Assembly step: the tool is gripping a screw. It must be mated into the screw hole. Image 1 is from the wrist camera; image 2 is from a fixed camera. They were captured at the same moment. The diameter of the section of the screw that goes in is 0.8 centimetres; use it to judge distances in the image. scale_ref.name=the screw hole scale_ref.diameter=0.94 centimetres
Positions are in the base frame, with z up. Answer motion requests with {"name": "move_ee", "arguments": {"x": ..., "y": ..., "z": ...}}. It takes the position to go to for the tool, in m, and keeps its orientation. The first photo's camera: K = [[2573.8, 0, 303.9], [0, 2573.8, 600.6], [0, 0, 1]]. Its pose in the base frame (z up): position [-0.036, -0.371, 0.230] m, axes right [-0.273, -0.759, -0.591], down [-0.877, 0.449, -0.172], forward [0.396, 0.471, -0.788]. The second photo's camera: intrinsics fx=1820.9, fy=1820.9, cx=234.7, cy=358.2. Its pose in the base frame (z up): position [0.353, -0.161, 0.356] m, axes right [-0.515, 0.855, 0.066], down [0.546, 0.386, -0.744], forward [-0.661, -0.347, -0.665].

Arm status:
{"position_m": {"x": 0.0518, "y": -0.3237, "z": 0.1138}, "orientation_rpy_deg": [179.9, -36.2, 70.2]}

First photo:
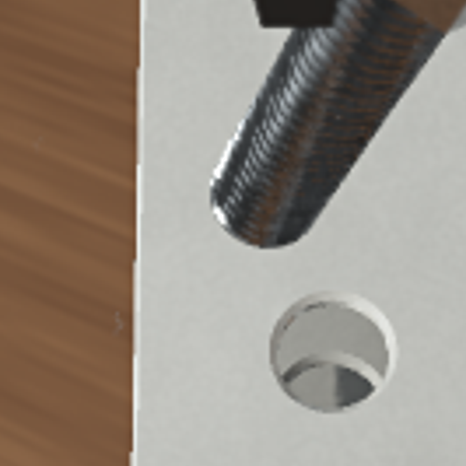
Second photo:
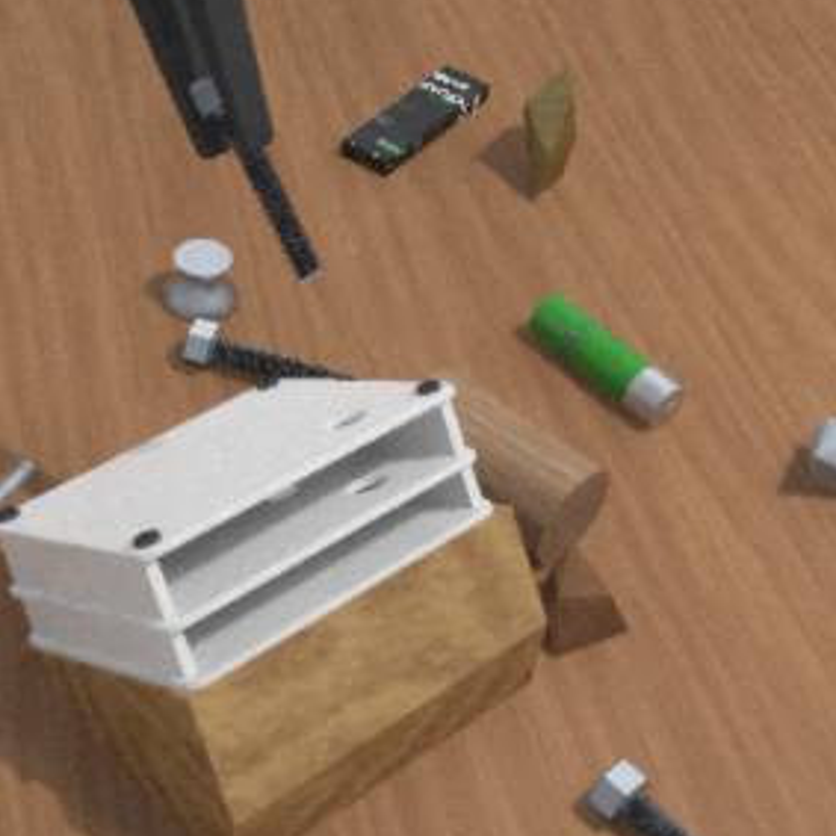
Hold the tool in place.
{"name": "move_ee", "arguments": {"x": 0.0518, "y": -0.3237, "z": 0.1138}}
